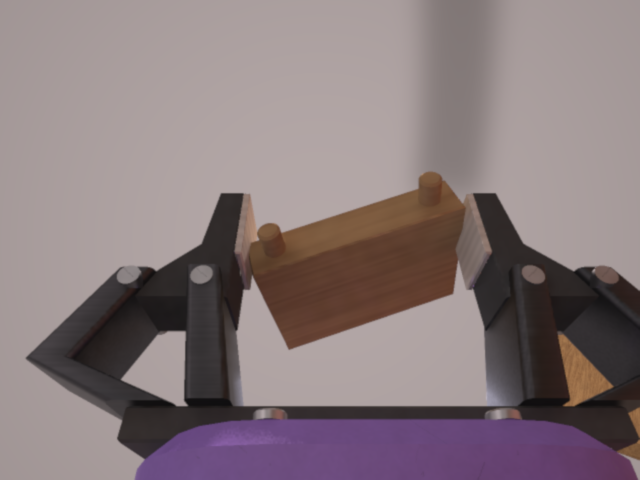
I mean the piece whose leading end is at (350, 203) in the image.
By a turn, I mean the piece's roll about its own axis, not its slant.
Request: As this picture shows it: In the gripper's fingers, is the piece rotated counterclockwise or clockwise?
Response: counterclockwise
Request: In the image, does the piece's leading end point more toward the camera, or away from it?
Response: toward
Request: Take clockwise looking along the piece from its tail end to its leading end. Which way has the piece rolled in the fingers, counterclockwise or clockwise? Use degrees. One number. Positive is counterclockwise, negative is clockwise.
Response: -16
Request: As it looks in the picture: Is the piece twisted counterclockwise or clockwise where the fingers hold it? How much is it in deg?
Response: 16° counterclockwise
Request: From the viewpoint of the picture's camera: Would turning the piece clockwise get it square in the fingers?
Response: yes
